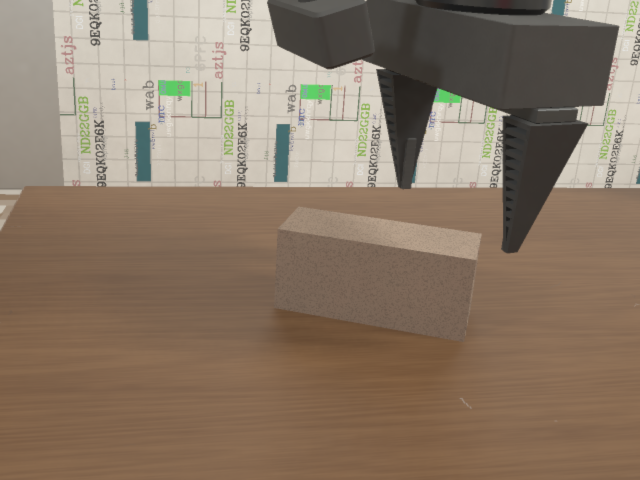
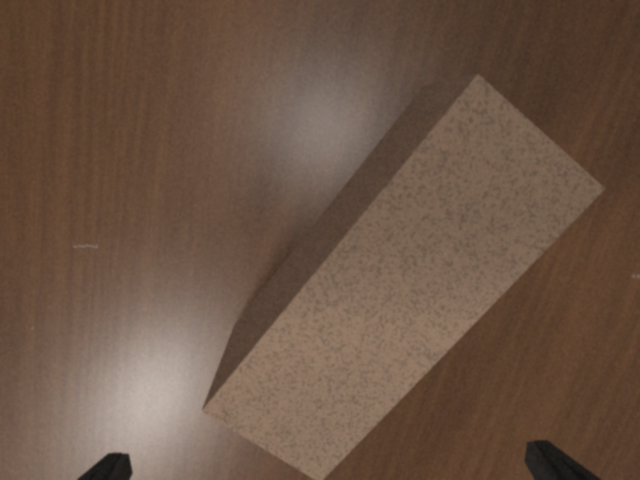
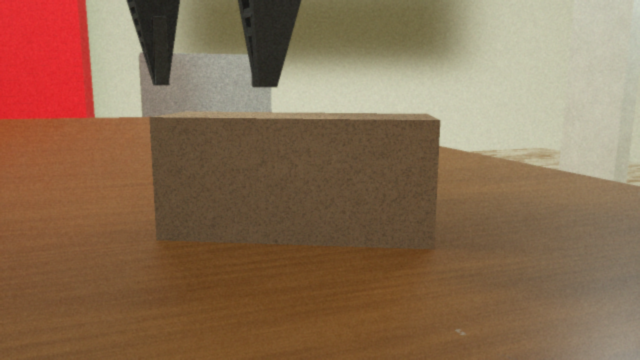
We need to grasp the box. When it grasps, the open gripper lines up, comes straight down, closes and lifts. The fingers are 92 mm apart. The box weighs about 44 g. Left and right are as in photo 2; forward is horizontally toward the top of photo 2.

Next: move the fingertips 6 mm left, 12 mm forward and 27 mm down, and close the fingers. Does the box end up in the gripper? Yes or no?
Yes
